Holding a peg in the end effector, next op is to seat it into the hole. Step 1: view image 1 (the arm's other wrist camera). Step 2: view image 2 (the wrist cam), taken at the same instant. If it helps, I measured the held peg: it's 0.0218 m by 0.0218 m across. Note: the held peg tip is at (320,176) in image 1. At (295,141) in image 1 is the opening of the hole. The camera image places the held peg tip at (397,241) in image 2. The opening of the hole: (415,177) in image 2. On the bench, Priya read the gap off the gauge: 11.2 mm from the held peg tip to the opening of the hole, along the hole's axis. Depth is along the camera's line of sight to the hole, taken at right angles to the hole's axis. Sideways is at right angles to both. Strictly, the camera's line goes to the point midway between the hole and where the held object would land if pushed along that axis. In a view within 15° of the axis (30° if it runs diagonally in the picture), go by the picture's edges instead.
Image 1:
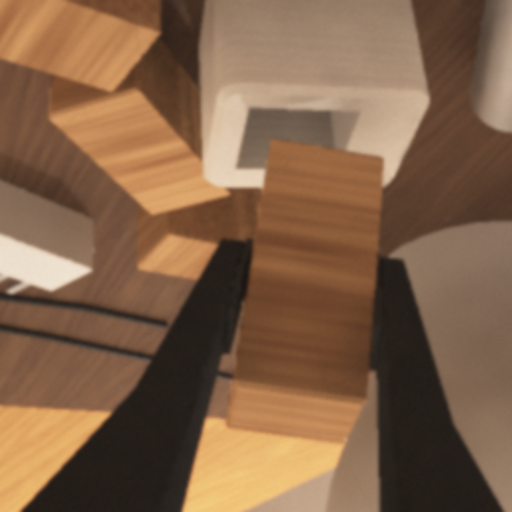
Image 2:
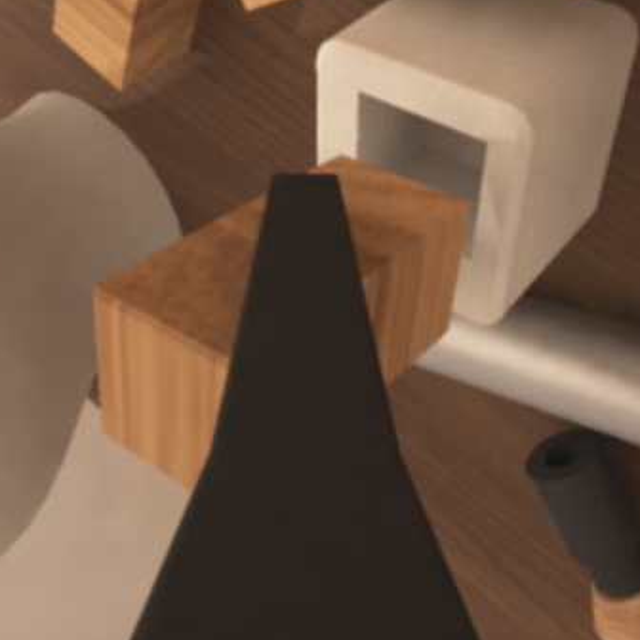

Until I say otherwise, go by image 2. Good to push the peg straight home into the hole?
No. Swing the peg's rear end 6° down in the image and 10° away from the camera, pivoting on its tip. Roll it 3° clockwise, as seen from its rear end. Shift the peg 5 mm up in the image. Then push it straight in.
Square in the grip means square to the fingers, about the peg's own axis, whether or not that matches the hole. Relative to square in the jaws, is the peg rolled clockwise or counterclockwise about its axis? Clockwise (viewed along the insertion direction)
clockwise
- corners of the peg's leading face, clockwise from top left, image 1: (274,138), (380,156), (360,210), (264,195)
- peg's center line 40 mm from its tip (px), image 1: (298,363)
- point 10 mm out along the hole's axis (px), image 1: (299,182)
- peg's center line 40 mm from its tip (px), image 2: (218,365)
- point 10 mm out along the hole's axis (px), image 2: (378,209)
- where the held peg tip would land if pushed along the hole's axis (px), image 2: (437,203)
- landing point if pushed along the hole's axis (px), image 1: (314,129)
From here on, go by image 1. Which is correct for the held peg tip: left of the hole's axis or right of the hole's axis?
right
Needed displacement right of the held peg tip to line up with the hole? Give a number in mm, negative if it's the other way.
-4
